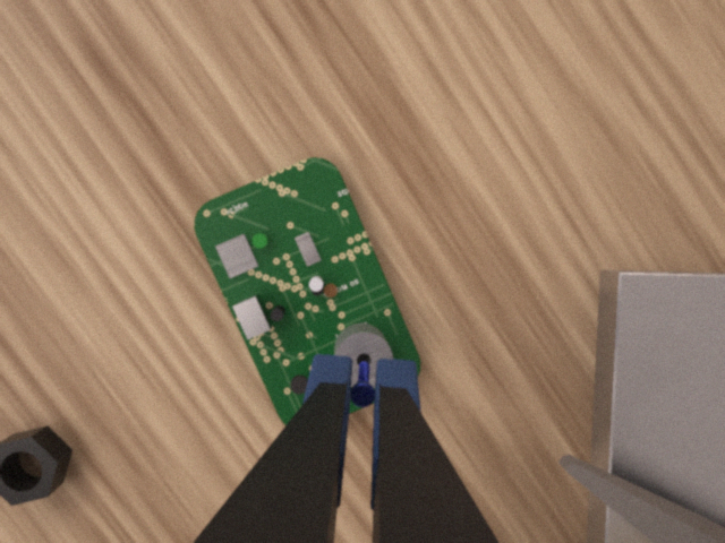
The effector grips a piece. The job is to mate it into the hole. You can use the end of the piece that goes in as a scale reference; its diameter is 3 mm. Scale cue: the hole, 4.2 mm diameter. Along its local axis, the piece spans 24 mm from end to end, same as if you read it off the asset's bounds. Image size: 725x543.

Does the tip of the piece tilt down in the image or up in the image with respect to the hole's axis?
Up
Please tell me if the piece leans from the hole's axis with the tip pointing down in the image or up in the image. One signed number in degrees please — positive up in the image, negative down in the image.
2
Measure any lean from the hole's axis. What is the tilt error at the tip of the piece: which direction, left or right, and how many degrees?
Right, 4°
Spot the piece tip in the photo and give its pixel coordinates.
[364, 366]
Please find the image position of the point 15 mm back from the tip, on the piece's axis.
[363, 383]
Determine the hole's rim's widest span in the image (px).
15
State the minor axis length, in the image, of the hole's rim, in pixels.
15
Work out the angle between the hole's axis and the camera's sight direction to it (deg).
14
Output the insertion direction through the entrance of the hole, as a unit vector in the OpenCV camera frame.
[-0.05, -0.06, 1.00]
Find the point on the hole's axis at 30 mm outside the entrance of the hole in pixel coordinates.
[371, 391]
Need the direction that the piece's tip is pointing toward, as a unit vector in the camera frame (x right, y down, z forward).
[0.03, -0.10, 0.99]
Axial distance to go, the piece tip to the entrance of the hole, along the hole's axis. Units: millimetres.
Unclear when looking along the axis: about 0 to 10 mm. A look from the side would settle it.
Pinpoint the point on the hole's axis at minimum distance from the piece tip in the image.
[365, 366]
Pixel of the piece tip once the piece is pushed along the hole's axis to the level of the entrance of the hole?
[363, 361]
